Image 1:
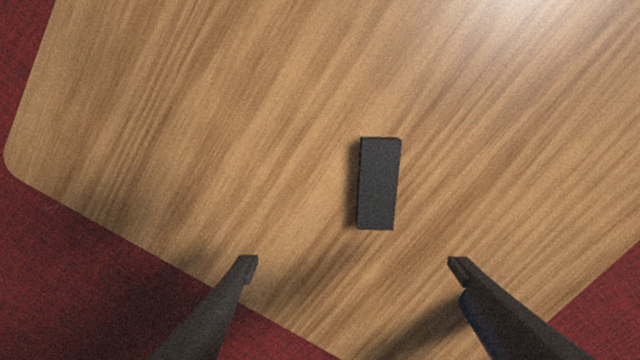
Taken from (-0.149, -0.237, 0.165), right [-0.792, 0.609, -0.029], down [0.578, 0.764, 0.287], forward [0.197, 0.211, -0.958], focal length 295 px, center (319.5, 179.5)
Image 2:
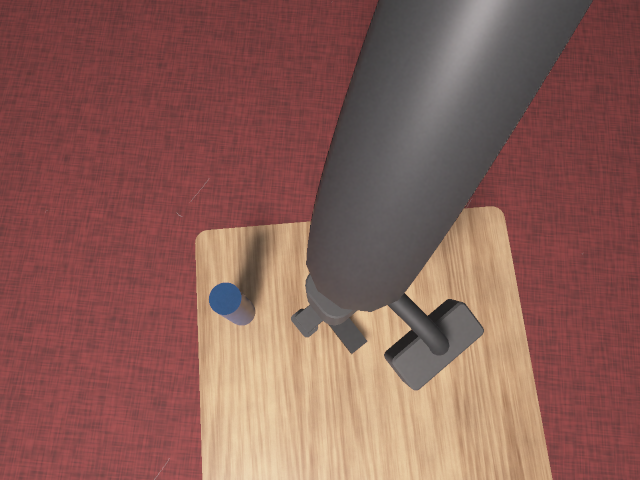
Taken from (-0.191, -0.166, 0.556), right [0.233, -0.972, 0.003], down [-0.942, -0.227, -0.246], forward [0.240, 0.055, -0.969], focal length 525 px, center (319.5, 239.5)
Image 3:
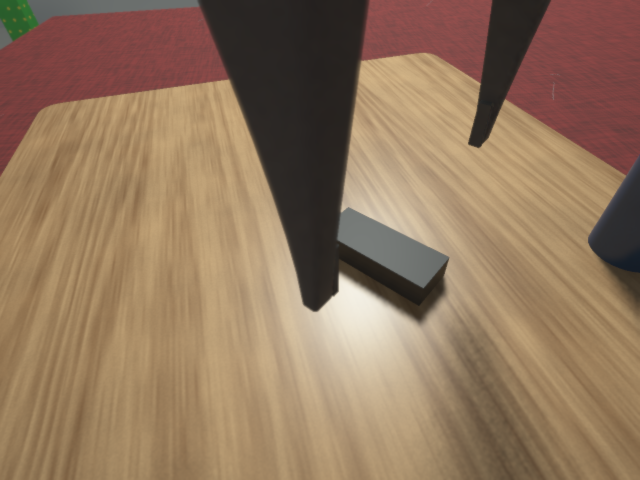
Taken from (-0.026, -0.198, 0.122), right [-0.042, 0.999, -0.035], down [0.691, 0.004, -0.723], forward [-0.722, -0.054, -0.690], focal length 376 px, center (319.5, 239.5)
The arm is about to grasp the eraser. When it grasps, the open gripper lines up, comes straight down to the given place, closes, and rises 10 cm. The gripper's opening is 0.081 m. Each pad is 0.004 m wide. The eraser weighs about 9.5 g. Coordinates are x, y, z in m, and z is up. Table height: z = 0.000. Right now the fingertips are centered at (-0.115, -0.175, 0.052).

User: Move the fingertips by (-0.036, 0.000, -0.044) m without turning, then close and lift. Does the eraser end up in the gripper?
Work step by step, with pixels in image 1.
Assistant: Open fingertips: (325, 181) and (473, 181)
Their height above the table: 0.008 m
Way in: clear.
The fingers overlap it by 0.003 m from their tips.
Width at the pads: 0.020 m
Once gripped, the pads press on it head-on.
Weight: about 9.5 g
Center of mass: (376, 184), 0.002 m horizontally from the middle of where it's gripped
The pads can hold that.
Answer: Yes
